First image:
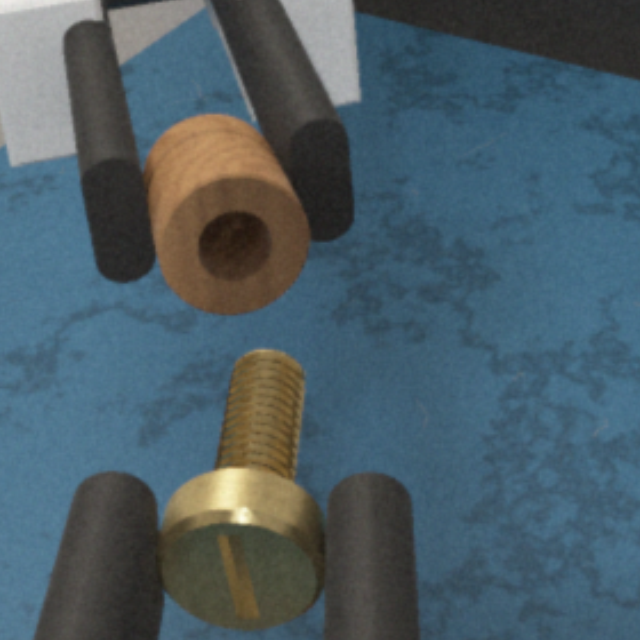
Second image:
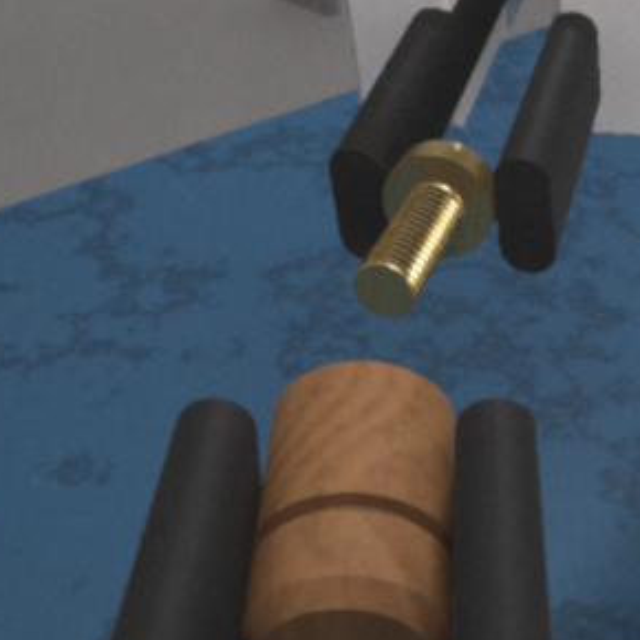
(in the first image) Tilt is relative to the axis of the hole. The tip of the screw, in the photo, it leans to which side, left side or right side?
right
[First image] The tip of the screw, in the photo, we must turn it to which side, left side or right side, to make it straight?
left
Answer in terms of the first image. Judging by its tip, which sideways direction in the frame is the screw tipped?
Right
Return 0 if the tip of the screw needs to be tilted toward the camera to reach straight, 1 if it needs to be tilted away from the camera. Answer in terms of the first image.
1
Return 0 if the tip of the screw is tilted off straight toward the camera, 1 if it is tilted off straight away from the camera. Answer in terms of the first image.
0
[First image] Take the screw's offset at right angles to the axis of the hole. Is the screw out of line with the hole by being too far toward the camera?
No
